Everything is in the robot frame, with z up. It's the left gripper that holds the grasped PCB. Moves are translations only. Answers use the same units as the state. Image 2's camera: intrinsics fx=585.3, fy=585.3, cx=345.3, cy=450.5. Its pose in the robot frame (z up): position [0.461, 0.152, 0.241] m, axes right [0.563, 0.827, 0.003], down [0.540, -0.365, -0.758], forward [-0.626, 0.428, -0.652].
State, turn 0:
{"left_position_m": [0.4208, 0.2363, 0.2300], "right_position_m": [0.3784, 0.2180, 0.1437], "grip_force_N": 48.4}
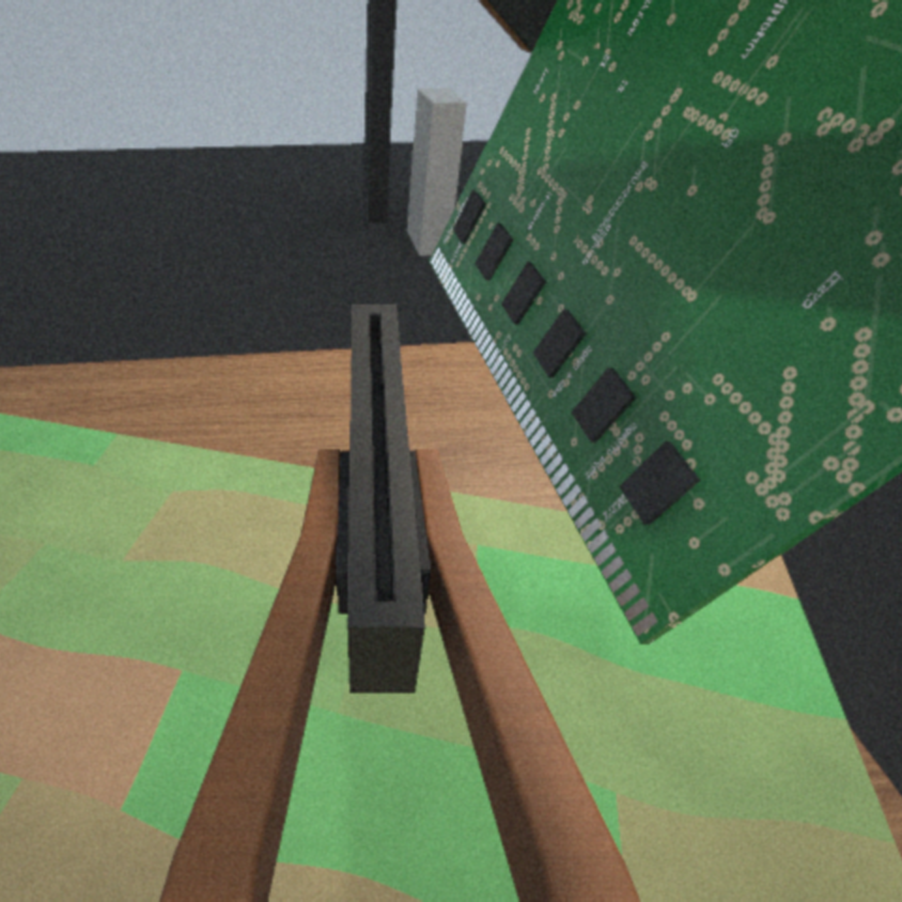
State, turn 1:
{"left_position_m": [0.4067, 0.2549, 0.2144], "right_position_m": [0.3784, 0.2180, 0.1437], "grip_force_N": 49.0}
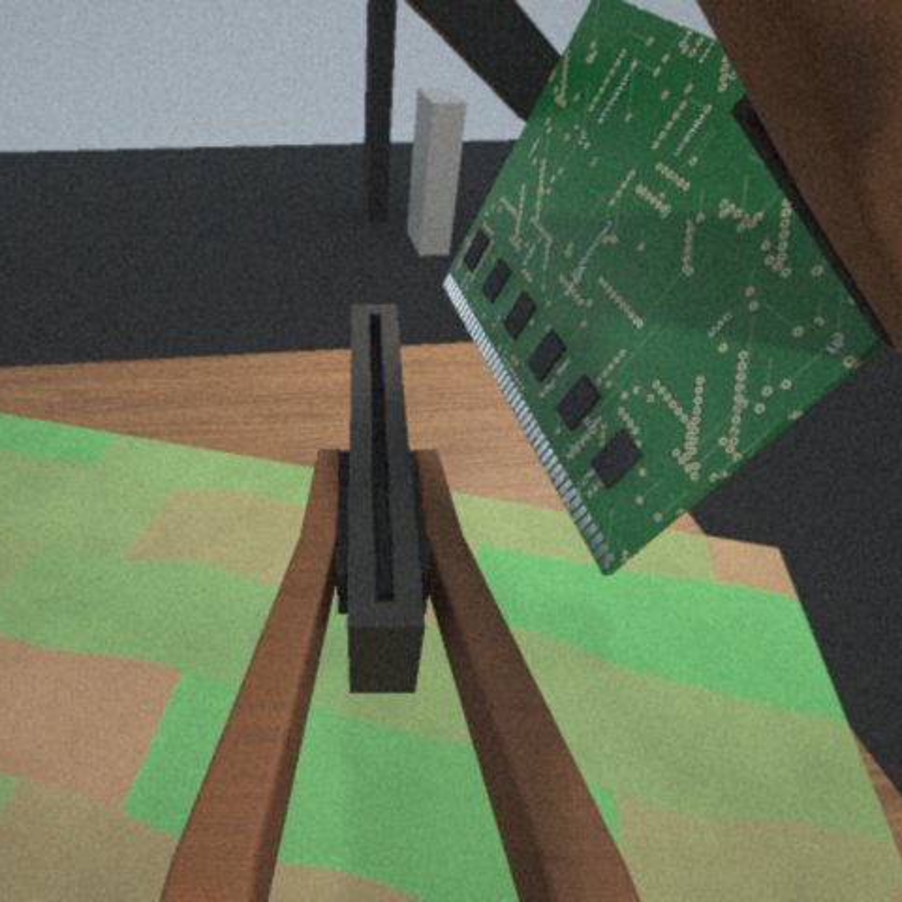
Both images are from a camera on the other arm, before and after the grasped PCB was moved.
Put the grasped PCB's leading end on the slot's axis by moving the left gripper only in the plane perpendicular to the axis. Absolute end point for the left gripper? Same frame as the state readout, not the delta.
[0.3907, 0.2321, 0.2138]

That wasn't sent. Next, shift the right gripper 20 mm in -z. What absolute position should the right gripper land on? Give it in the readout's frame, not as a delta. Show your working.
Now at [0.3784, 0.2180, 0.1437]
Move by [0.0000, 0.0000, -0.0200]
x: 0.3784 + 0.0000 = 0.3784
y: 0.2180 + 0.0000 = 0.2180
z: 0.1437 - 0.0200 = 0.1237
Answer: [0.3784, 0.2180, 0.1237]
